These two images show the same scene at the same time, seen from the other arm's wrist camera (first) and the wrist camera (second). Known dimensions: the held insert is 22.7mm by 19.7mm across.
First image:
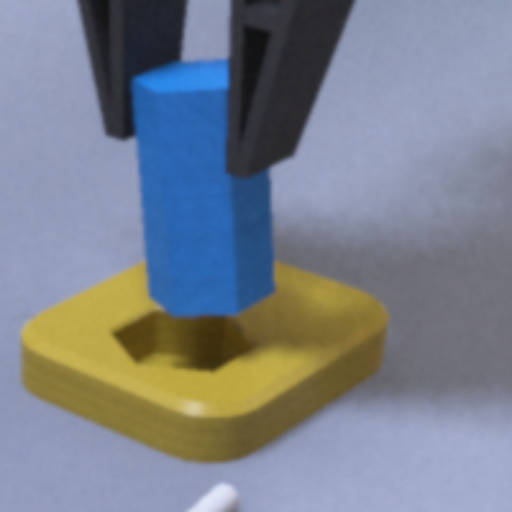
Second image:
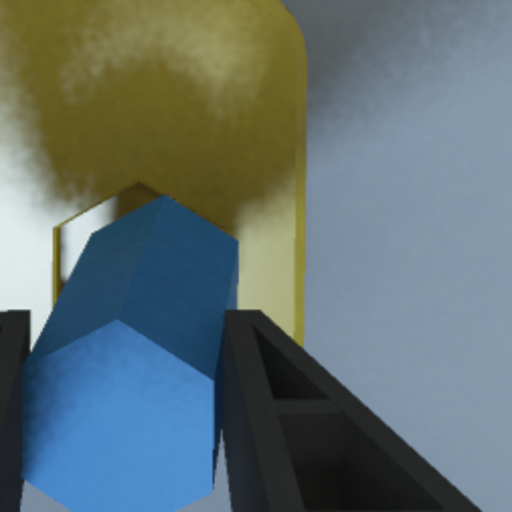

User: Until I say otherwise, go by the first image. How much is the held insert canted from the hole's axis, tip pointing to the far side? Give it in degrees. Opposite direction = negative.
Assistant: -4
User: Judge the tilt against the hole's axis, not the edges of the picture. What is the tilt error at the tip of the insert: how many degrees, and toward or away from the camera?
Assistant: 4° toward the camera
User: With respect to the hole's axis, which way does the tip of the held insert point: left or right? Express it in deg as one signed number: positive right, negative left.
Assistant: 7
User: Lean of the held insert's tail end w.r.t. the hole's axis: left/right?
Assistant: left
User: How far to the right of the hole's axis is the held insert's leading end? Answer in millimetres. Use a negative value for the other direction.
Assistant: 4.4
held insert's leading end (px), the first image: (211, 294)
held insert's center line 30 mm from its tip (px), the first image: (201, 127)
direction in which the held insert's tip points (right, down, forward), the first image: [0.12, 0.86, 0.50]
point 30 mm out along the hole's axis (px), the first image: (194, 180)
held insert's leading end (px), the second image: (164, 279)
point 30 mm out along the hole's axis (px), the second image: (139, 377)
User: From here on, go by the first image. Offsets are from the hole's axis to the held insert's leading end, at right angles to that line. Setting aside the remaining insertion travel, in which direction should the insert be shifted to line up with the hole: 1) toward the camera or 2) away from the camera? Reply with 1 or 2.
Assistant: 1
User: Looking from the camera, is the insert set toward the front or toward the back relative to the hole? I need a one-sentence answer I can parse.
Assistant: It is set toward the back.
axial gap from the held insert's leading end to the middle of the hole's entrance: 8.6 mm
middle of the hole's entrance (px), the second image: (138, 277)
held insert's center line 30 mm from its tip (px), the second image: (129, 387)
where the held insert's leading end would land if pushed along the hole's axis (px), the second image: (162, 256)
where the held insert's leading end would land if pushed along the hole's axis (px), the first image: (207, 337)
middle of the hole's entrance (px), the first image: (182, 337)
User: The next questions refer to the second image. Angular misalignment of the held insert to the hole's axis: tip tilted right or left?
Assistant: right
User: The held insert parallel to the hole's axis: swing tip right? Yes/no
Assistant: no
